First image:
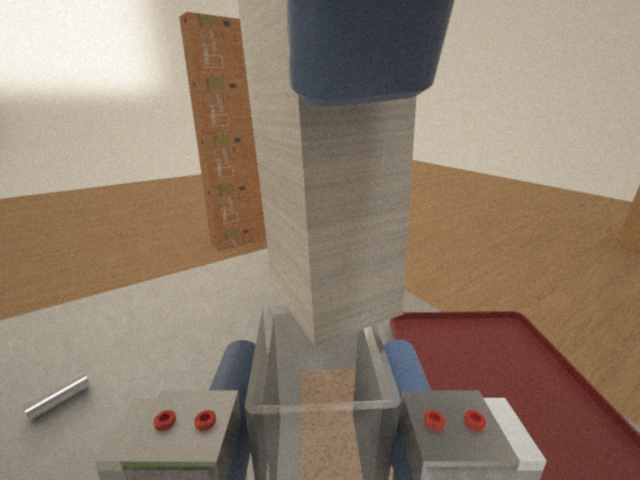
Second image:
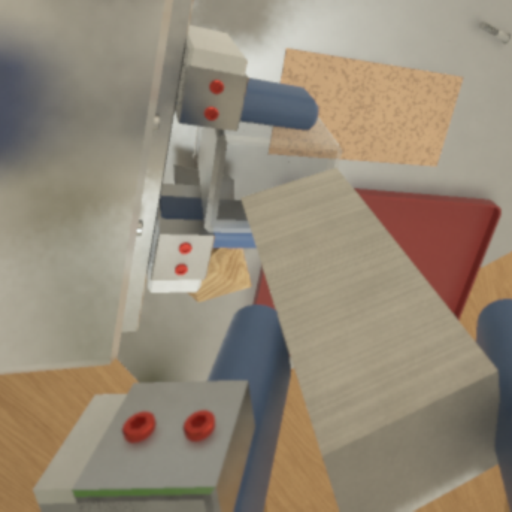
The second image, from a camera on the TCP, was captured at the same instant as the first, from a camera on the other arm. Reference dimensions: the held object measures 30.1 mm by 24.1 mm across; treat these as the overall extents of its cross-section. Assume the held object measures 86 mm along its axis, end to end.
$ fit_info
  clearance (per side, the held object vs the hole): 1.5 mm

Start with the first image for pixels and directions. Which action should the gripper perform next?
Swing the held object's tail end 3 degrees to the right, pivoting on its tip. Turn it 23 degrees clockwise, as seen from its tail end. Move the held object 3.1 mm to the left and 6.6 mm nearer to the camera. Then guide it straight in.
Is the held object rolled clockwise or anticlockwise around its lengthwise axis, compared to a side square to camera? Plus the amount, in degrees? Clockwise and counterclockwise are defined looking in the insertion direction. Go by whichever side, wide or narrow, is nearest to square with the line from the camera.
26 degrees anticlockwise
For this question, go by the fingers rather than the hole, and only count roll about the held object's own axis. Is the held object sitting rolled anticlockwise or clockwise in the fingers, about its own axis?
anticlockwise
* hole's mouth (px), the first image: [319, 345]
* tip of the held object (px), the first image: [331, 298]
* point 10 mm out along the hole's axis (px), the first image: [319, 314]
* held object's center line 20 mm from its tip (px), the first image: [328, 230]
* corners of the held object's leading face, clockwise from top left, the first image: [272, 285], [342, 265], [402, 314], [315, 346]
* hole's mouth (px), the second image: [274, 188]
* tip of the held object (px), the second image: [298, 215]
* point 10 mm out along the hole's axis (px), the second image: [280, 203]
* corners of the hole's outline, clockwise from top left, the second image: [228, 145], [331, 154], [315, 225], [216, 222]
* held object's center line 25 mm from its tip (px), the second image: [320, 258]
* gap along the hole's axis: 10.5 mm
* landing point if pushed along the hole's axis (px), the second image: [291, 199]
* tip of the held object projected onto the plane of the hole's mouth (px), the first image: [330, 329]
